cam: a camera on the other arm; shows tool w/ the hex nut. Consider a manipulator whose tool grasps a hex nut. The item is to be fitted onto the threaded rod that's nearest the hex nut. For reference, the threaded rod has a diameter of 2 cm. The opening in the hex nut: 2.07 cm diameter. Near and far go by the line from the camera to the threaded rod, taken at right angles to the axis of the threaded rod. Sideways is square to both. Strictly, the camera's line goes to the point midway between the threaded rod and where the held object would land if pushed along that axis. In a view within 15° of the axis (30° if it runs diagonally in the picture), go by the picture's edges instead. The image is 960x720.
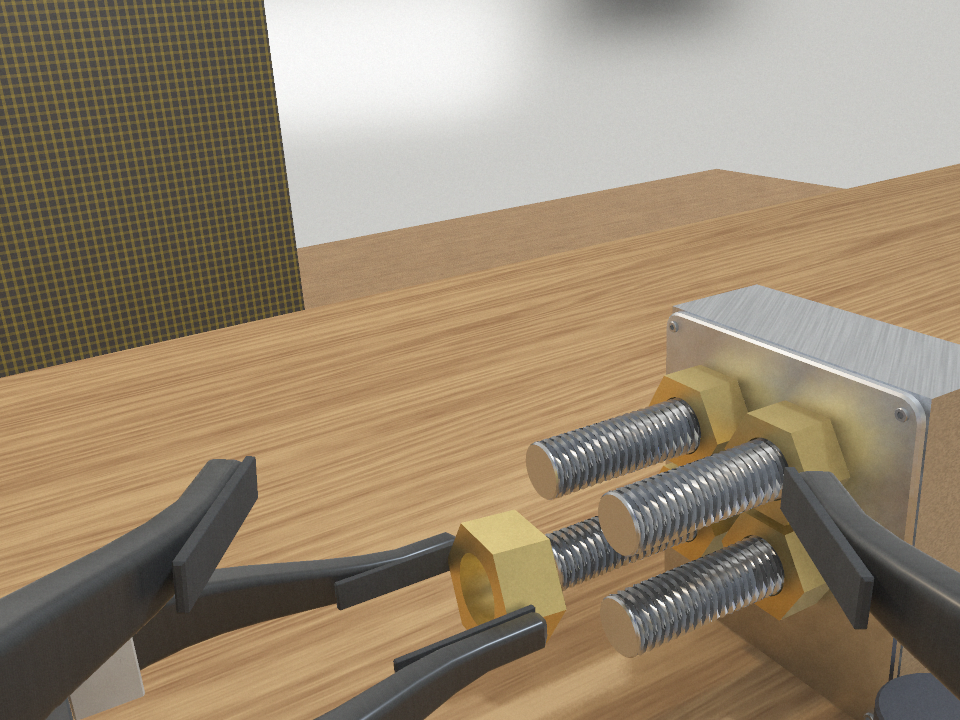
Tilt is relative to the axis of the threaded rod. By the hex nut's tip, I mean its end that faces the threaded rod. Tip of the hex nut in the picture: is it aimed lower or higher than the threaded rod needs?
lower

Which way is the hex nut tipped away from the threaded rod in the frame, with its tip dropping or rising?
dropping

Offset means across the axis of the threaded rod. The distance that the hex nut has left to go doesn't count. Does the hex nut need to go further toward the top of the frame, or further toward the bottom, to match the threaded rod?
Further toward the top

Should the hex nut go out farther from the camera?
No
